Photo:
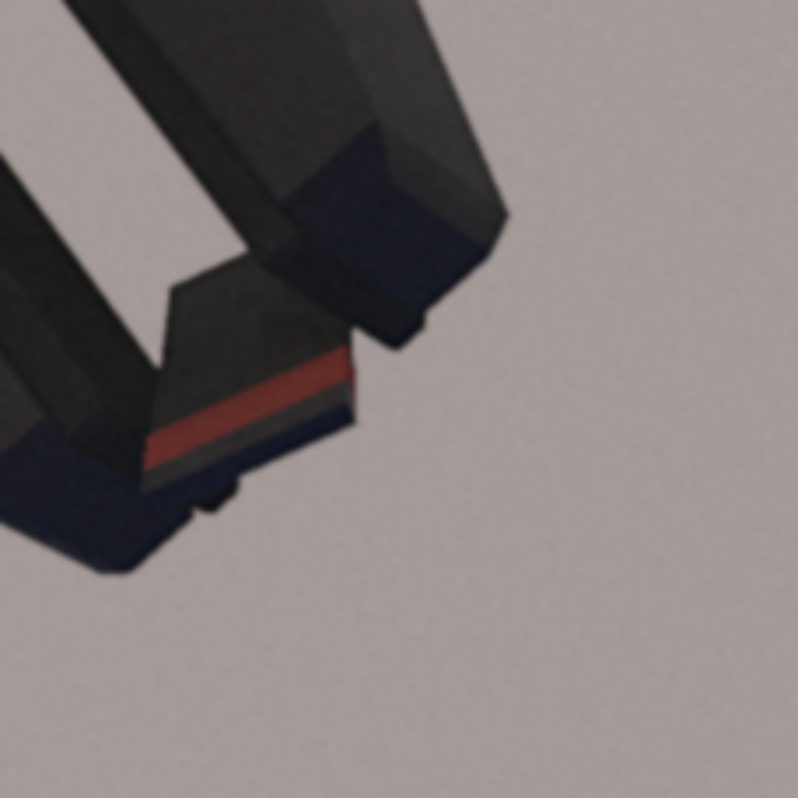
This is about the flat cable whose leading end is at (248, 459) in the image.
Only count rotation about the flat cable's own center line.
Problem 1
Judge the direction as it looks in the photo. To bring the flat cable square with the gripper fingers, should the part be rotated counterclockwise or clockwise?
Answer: Counterclockwise

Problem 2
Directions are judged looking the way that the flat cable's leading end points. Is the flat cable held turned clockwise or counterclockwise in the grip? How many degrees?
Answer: 17.3° counterclockwise
